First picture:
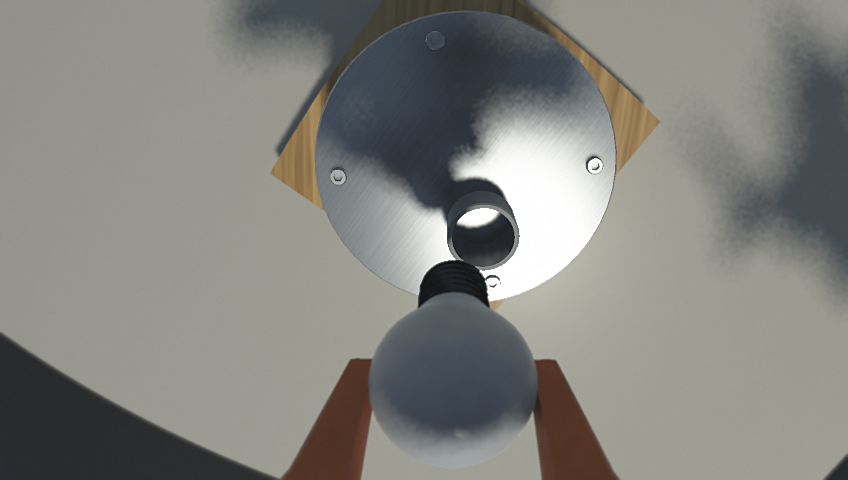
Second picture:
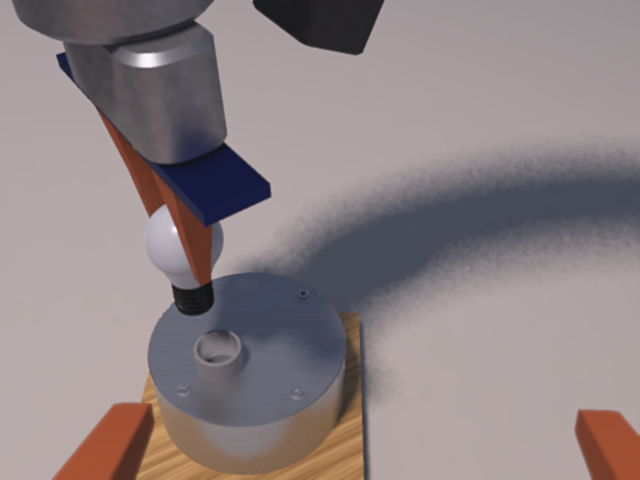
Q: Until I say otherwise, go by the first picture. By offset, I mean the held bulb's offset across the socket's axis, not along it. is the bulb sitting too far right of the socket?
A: no
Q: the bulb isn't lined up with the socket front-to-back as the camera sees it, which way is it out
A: back, away from the camera
